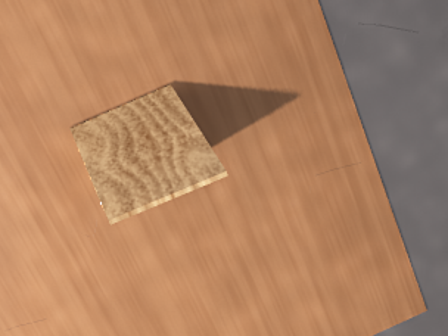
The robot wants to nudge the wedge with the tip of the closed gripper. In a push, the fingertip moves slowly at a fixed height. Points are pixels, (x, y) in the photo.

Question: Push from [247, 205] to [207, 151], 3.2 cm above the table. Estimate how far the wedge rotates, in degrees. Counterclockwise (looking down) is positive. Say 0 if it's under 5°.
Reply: 40
